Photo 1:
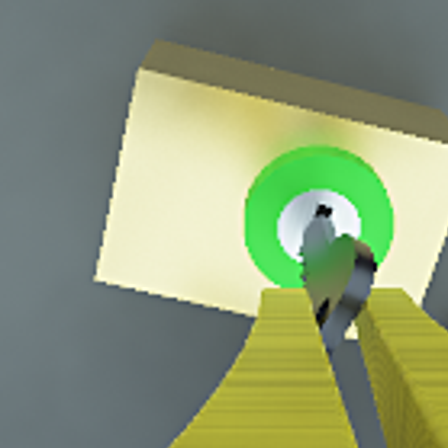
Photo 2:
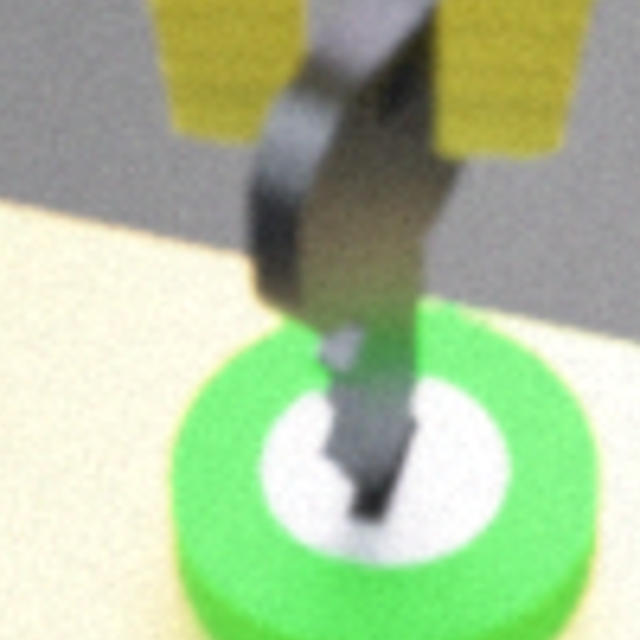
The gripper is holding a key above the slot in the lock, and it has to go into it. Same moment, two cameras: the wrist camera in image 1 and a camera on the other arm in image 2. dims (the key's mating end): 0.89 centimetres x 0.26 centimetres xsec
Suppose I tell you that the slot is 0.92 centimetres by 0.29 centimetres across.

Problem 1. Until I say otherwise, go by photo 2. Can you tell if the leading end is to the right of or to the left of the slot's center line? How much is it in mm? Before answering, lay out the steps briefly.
Leading end at (364, 472), slot at (384, 467)
Gap along the axis ≈ 0.2 mm
Pushed straight in, it lands at (364, 474)
Its miss has a component of 20.2 px to the left
Scale that way ≈ 15.85 px/mm
Offset = 20.2 / 15.85 = 1.3 mm
Answer: 1.3 mm left

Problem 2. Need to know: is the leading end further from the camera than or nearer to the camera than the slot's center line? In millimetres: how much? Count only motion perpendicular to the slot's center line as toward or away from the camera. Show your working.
Photo 2: leading end at (364, 472), slot at (384, 467)
Photo 1: leading end at (312, 231), slot at (318, 228)
Let g be the gap along the axis, d the offset away from photo 2's camera, and s the offset to the right in photo 2
s ≈ -1.3 mm
In photo 2 it looks -0.3 mm out along the axis: 0.62 g + 0.79 d = -0.3
In photo 1 it looks 0.3 mm out along the axis: 0.36 g - 0.92 d + 0.15 s = 0.3
Solving: g = 0.1 mm, d = -0.5 mm
Answer: 0.5 mm nearer

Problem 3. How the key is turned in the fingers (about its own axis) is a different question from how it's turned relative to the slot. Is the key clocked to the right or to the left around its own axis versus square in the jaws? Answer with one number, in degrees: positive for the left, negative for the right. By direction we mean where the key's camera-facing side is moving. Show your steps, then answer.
Across its leading end, its midline runs from (346, 463) to (381, 481)
Square in the fingers, that would run from (343, 471) to (385, 473)
So it's rolled about 29° to the left
Answer: +29

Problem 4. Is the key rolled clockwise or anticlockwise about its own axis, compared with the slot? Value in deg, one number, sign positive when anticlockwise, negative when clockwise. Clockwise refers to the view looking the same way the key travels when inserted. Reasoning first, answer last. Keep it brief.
Across its leading end, its midline runs from (346, 463) to (381, 481)
Matched to the slot, that would run from (344, 467) to (384, 477)
So it's rolled about 15° clockwise
Answer: -15
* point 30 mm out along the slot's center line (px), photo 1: (333, 296)
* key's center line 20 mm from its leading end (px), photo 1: (322, 274)
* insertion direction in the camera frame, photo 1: [0.03, -0.40, 0.91]
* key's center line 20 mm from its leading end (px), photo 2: (367, 262)
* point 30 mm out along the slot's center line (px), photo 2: (380, 139)
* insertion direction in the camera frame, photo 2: [0.01, 0.65, 0.76]
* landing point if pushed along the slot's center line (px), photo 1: (312, 231)
